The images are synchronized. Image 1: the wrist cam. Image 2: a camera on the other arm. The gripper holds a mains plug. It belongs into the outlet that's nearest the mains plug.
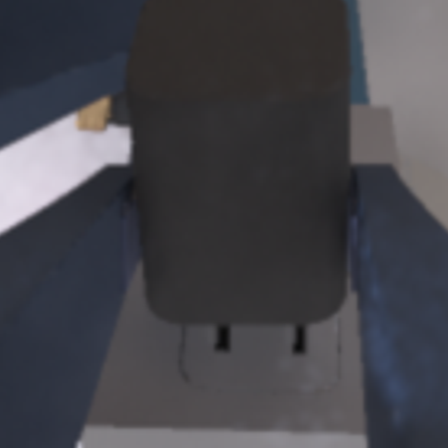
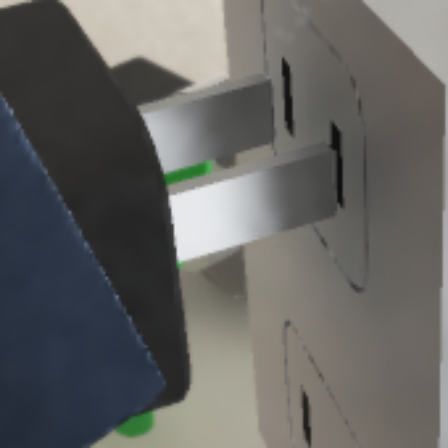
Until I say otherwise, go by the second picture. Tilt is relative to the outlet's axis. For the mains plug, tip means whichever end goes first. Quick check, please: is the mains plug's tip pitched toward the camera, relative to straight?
No
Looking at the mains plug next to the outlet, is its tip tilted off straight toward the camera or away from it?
Its tip is tilted off away from the camera.
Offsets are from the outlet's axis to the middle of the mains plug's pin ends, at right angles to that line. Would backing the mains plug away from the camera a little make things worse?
No
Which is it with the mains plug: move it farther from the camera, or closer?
Move it farther from the camera, 1.4 mm.
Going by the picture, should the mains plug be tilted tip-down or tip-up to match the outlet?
tip-down
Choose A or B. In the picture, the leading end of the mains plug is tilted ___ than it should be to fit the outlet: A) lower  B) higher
B
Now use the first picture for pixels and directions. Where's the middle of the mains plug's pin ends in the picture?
[252, 328]
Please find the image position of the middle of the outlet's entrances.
[261, 333]
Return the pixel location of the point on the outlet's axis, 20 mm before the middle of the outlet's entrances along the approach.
[270, 245]
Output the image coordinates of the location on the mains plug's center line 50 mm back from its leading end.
[243, 83]
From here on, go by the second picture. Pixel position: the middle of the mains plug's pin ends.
[301, 141]
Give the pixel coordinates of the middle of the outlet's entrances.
[311, 129]
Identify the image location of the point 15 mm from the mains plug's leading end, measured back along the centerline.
[131, 188]
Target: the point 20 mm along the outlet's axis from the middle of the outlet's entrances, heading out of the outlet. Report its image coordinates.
[80, 178]
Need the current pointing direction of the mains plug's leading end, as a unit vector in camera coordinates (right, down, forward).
[0.94, -0.27, 0.20]
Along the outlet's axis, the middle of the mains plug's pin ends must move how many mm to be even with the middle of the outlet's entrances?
1.4 mm
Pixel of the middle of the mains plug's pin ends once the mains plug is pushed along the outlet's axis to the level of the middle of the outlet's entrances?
[317, 137]
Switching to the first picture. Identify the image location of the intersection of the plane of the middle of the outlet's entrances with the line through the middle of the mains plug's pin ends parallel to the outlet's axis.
[251, 333]
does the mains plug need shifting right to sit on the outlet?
yes
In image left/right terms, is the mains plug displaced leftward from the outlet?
Yes
